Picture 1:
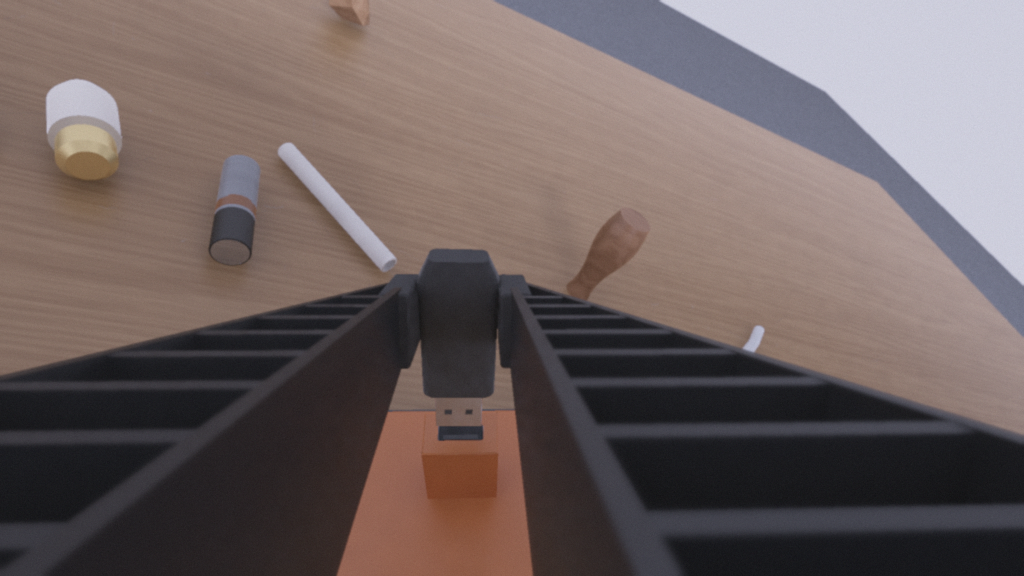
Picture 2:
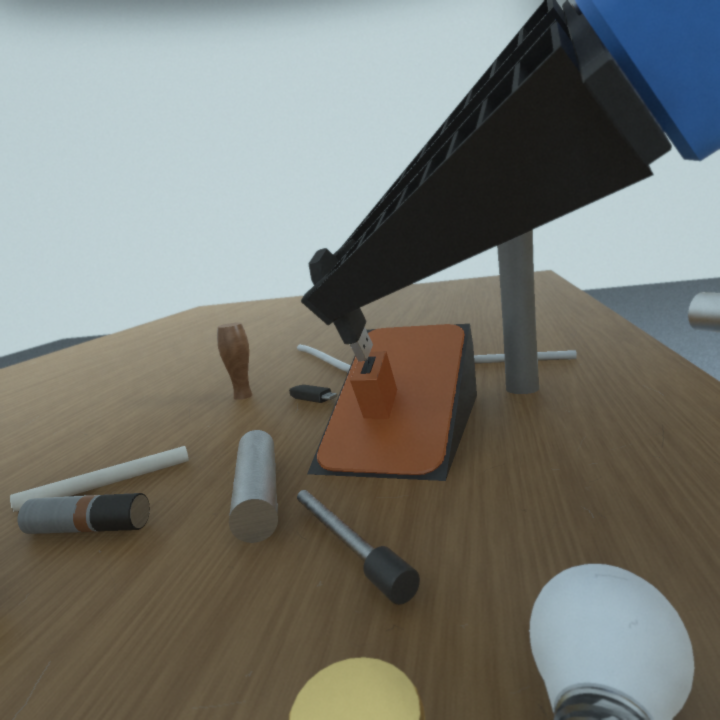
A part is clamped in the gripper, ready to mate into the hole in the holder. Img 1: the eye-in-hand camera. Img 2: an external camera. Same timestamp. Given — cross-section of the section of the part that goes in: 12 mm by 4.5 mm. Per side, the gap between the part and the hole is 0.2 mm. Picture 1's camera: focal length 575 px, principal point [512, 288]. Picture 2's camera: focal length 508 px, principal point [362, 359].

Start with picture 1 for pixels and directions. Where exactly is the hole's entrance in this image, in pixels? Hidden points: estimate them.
[460, 432]
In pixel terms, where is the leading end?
[459, 420]
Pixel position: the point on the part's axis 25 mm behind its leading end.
[458, 349]
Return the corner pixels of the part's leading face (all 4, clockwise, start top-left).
[436, 413], [481, 413], [481, 426], [435, 426]
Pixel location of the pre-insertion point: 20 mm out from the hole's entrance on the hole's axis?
[458, 389]
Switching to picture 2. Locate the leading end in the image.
[365, 353]
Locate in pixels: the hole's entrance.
[368, 364]
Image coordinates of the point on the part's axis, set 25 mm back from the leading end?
[344, 309]
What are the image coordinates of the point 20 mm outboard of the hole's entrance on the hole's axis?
[357, 331]
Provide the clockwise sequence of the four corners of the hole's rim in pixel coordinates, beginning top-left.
[366, 356], [376, 356], [370, 373], [360, 373]
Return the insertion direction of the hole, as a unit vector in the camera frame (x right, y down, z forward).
[0.25, 0.76, 0.59]
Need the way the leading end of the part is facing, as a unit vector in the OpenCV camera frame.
[0.38, 0.76, 0.52]
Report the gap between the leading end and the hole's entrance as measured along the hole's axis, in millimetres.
7
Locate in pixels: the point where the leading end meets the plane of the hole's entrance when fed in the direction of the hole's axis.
[369, 365]
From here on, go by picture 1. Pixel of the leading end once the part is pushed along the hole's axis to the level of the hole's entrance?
[459, 434]
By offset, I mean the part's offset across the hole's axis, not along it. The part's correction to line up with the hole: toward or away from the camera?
Away
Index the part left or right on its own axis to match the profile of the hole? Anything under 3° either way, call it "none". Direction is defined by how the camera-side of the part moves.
none
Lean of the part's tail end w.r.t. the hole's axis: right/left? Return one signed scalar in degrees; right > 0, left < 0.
2
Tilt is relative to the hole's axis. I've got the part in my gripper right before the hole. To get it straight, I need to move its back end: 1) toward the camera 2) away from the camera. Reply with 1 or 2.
1
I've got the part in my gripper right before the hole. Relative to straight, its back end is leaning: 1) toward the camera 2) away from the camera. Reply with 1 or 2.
2
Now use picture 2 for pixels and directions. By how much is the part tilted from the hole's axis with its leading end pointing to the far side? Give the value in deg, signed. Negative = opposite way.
-5
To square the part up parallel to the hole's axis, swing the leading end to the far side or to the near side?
far side
